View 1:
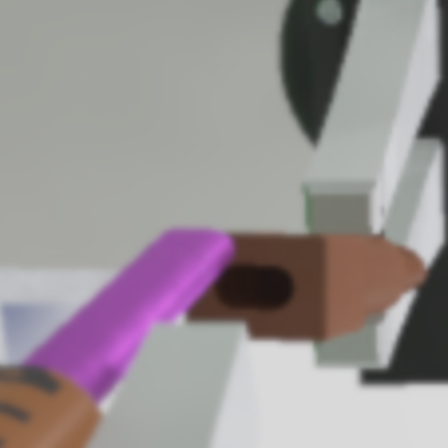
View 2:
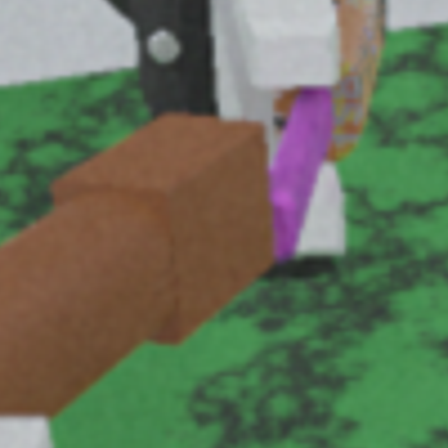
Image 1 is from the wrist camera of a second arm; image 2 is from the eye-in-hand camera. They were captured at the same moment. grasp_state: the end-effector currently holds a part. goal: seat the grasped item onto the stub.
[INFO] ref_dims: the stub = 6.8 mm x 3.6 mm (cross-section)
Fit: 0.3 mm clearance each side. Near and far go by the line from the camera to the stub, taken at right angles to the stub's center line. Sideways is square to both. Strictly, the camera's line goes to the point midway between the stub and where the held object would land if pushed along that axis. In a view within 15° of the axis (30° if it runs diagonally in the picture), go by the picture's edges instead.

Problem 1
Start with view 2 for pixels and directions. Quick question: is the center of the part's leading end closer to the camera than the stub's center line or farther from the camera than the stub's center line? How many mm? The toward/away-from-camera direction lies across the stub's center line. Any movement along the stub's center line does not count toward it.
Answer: closer, 2.1 mm

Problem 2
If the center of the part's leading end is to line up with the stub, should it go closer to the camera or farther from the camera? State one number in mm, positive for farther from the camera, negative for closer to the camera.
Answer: +2.1

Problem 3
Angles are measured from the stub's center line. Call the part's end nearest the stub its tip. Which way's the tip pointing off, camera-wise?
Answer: Toward the camera.

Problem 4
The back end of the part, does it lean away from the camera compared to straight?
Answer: Yes

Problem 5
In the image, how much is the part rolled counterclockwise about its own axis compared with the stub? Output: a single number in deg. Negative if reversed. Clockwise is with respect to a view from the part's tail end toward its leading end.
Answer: +1

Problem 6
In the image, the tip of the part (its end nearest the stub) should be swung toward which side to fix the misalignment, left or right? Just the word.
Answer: left

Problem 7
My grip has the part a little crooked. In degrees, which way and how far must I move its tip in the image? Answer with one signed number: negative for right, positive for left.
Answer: 15°

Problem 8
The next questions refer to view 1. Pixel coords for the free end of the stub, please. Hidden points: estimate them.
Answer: (198, 245)

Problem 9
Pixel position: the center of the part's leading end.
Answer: (254, 287)

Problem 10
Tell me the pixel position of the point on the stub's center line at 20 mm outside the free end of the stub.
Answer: (256, 187)

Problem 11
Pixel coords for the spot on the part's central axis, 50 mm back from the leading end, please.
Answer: (357, 274)

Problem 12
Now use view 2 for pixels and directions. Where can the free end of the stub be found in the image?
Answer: (276, 229)

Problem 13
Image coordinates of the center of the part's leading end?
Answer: (221, 189)

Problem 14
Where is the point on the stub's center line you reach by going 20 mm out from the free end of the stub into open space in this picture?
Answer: (248, 310)

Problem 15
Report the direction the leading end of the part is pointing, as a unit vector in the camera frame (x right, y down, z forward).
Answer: [0.27, -0.46, 0.85]

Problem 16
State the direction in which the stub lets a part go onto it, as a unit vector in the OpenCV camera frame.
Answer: [-0.02, -0.46, 0.89]

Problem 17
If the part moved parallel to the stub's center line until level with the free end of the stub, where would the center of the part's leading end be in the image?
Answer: (223, 183)

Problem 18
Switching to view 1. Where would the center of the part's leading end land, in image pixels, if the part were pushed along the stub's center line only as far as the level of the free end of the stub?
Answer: (250, 292)

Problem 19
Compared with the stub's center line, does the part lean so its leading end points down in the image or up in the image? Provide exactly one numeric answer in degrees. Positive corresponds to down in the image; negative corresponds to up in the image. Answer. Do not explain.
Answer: -17

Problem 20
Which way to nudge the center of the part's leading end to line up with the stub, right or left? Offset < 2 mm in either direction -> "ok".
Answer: left

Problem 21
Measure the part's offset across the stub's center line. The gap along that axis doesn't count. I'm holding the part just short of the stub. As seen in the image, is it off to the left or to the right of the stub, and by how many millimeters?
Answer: To the right, 4.2 mm
